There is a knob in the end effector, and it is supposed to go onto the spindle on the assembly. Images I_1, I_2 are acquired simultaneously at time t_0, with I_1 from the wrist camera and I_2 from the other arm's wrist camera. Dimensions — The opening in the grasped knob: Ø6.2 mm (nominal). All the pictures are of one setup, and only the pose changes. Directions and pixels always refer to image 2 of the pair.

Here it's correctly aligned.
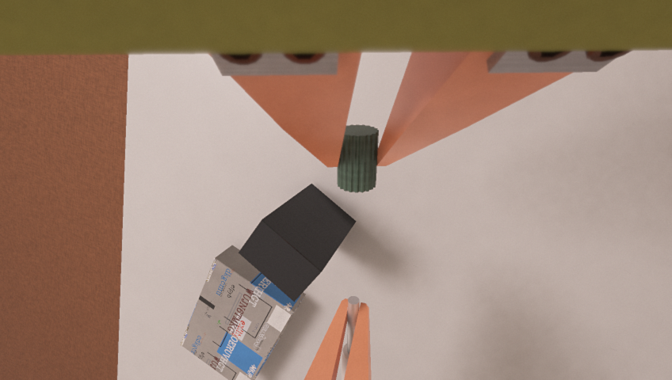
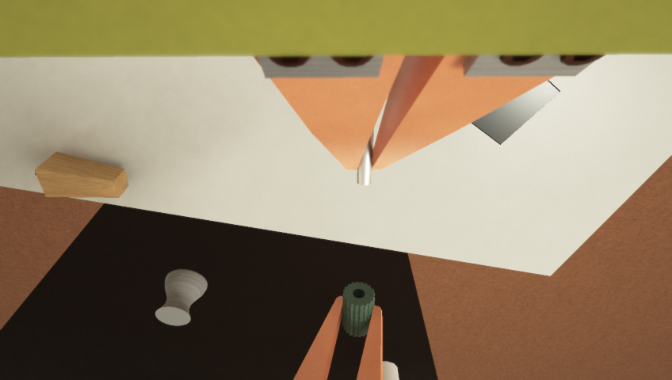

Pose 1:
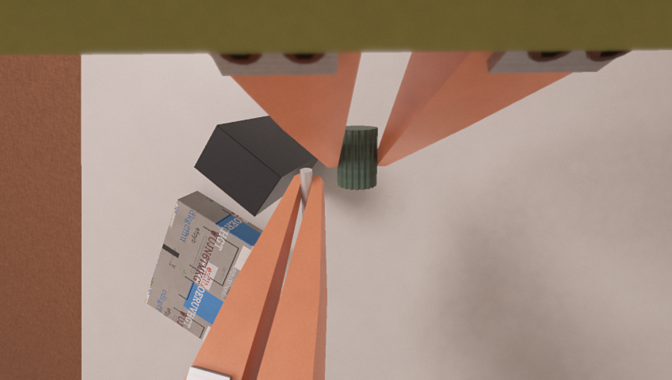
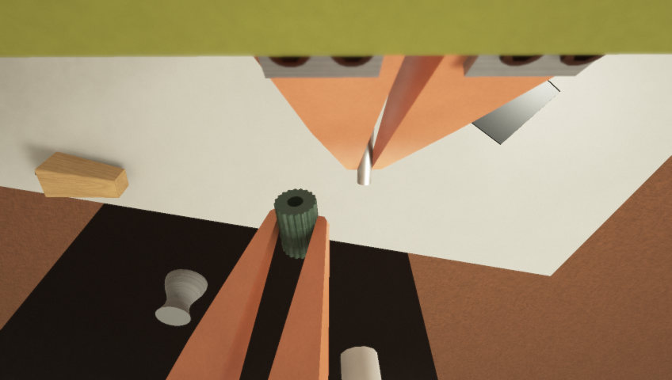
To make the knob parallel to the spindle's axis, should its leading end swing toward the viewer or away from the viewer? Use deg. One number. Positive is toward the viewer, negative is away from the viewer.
-7
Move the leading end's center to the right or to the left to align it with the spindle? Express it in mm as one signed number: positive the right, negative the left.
27

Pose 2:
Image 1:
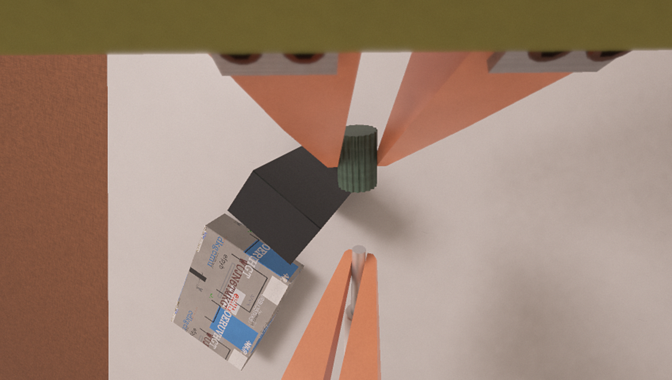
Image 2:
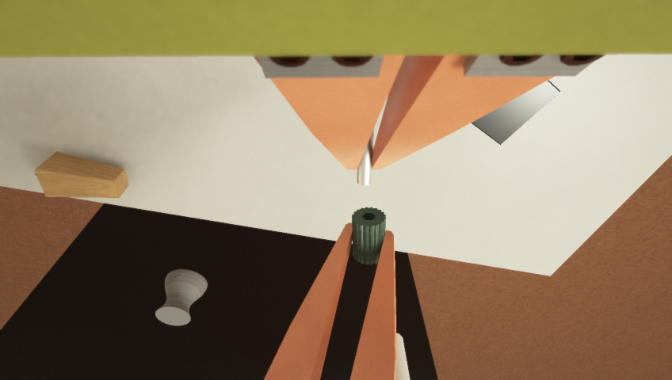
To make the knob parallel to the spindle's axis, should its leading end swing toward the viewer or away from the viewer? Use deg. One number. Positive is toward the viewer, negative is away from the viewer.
-1
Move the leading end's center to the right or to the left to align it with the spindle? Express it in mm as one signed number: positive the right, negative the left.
-3

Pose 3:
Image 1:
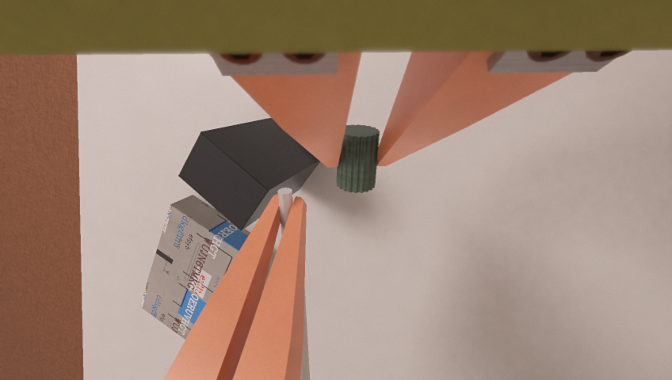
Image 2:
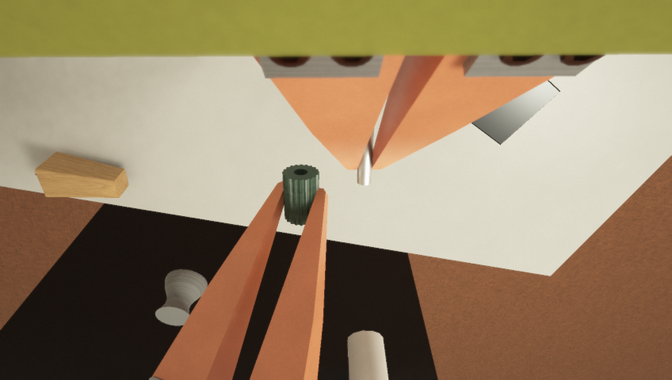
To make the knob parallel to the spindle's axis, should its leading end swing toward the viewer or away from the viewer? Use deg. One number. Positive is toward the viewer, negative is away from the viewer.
1
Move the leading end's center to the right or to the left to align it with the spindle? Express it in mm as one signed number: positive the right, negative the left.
27

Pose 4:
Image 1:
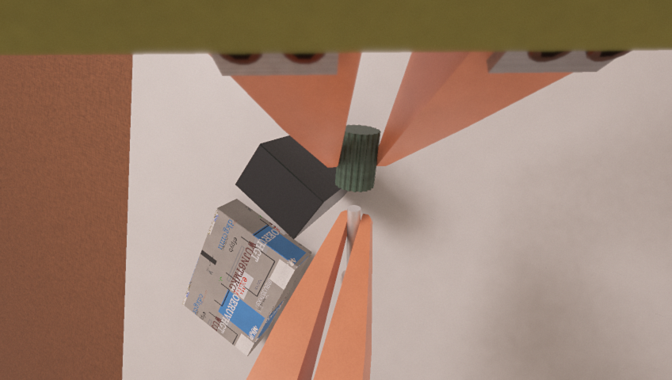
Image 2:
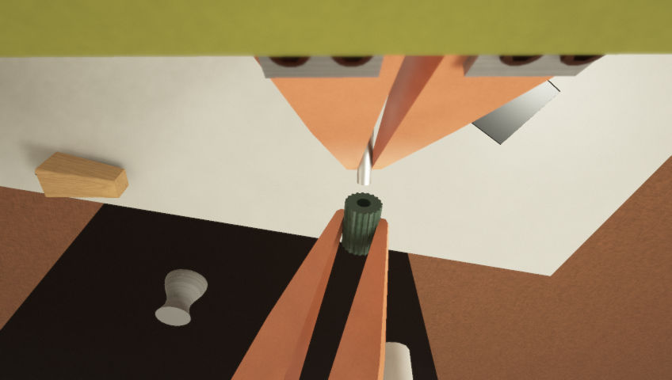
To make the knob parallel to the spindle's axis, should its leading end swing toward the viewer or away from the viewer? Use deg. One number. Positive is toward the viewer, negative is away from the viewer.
-3
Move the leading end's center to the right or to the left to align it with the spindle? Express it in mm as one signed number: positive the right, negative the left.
0
